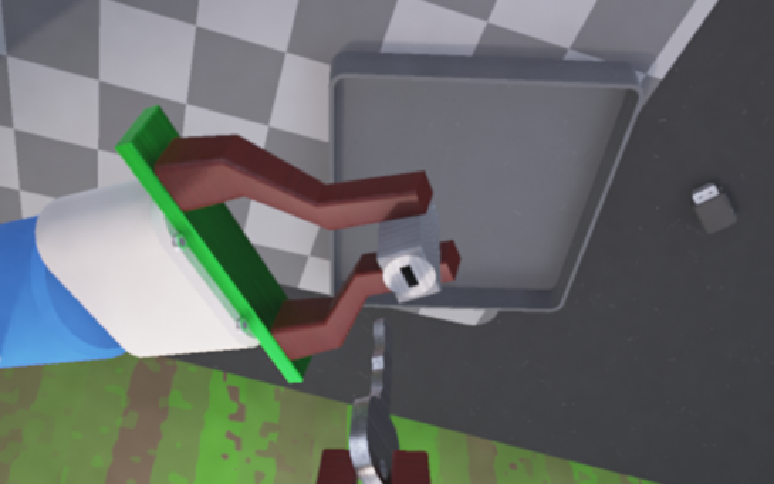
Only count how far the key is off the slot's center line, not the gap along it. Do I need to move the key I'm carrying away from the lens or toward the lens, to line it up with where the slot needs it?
I need to move it toward the lens.

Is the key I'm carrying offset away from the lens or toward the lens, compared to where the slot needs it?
It's offset away from the lens.

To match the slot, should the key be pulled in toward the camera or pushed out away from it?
Pulled in

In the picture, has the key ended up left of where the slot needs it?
Yes

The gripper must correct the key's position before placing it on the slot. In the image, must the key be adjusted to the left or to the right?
To the right

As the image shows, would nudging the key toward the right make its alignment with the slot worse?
No
